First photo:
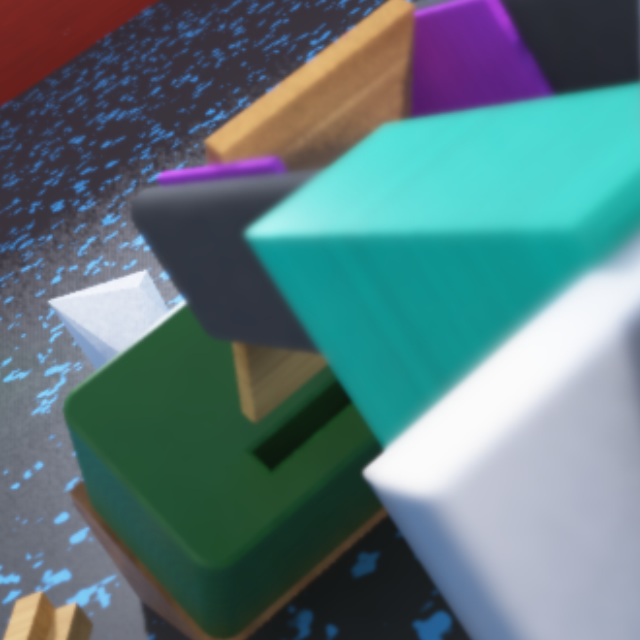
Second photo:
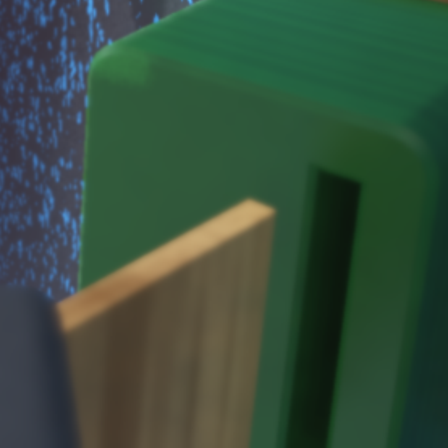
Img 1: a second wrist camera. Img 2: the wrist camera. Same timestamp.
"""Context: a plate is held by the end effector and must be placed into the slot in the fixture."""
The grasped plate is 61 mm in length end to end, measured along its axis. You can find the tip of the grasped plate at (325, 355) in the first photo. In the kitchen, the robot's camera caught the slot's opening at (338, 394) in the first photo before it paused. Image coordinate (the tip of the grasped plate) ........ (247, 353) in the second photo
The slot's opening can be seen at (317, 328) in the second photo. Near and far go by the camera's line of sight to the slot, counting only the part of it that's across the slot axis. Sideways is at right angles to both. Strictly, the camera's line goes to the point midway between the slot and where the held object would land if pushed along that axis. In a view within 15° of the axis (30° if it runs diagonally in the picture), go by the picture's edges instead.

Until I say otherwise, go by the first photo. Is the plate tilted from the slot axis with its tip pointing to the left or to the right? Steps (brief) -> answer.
Tip at (325, 355)
50 mm back along its center line: (314, 133)
If it were straight, that would be at (339, 165)
The difference has a component of 27.7 px to the left
At about 8.65 px/mm, that's 27.7 / 8.65 = 3.2 mm
Its rear end leans asin(3.2 / 50) = 4° that way, so its tip points to the right
=> right

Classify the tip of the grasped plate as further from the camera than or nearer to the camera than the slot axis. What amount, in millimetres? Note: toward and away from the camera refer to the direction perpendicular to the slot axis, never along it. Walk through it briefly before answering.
The first photo: tip at (325, 355), slot at (338, 394)
The second photo: tip at (247, 353), slot at (317, 328)
Let g be the gap along the axis, d the offset away from the first photo's camera, and s the offset to the right in the first photo
s ≈ -2.5 mm
In the first photo it looks 5.4 mm out along the axis: 0.42 g + 0.91 d + 0.01 s = 5.4
In the second photo it looks 6.2 mm out along the axis: 0.62 g - 0.29 d - 0.73 s = 6.2
Solving: g = 8.1 mm, d = 2.2 mm
=> 2.2 mm further

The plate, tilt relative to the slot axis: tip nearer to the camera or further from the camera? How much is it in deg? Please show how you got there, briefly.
Tip at (325, 355)
50 mm back along its center line: (314, 133)
If it were straight, that would be at (339, 165)
The difference has a component of 31.6 px further from the camera
At about 6.89 px/mm, that's 31.6 / 6.89 = 4.6 mm
Its rear end leans asin(4.6 / 50) = 5° that way, so its tip points nearer to the camera
=> 5 deg nearer

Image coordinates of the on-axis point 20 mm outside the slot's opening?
(344, 333)

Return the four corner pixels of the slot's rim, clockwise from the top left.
(250, 450), (404, 321), (425, 338), (270, 470)

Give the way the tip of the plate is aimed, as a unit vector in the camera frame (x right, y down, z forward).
[0.22, 0.61, 0.76]

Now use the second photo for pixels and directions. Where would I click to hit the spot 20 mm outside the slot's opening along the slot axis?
(216, 436)

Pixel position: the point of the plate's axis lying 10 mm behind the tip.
(182, 399)

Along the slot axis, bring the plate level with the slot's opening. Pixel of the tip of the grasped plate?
(286, 314)

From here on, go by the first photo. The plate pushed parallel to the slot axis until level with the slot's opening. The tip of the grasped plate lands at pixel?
(323, 379)

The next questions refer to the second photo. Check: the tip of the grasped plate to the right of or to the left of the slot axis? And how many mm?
2.9 mm left

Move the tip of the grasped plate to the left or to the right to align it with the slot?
right

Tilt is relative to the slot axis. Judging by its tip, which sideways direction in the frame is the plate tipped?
Right
